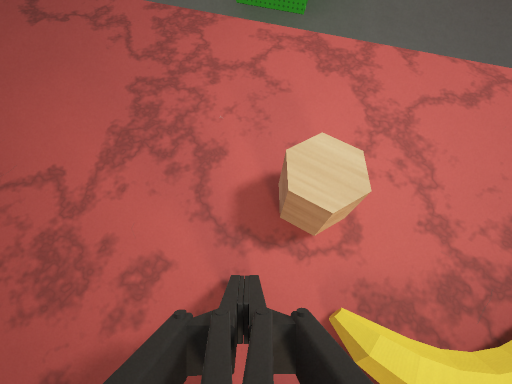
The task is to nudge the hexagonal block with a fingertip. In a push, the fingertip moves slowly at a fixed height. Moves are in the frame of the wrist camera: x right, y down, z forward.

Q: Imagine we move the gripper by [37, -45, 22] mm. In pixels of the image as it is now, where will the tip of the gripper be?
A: [301, 210]

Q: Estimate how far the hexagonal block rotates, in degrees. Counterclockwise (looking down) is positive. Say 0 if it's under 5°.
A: 0
